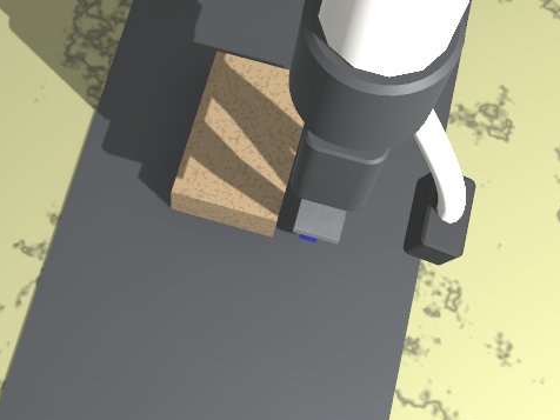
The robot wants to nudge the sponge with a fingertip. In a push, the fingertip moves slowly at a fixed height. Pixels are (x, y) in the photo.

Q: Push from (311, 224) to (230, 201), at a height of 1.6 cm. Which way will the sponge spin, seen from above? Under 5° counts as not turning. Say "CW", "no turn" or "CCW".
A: CW
